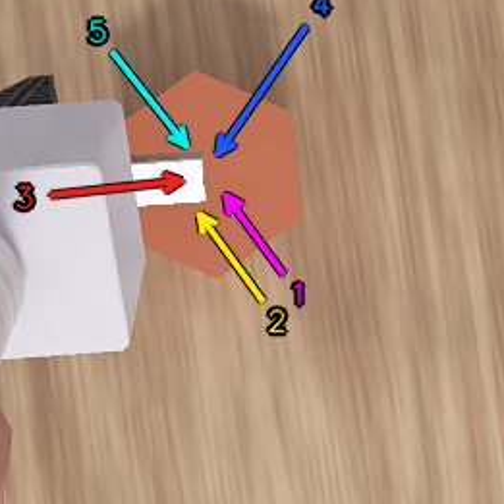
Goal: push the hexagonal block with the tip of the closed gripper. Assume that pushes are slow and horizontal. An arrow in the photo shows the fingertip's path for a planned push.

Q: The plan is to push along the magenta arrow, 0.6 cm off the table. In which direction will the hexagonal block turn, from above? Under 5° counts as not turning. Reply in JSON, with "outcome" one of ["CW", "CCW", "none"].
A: {"outcome": "none"}
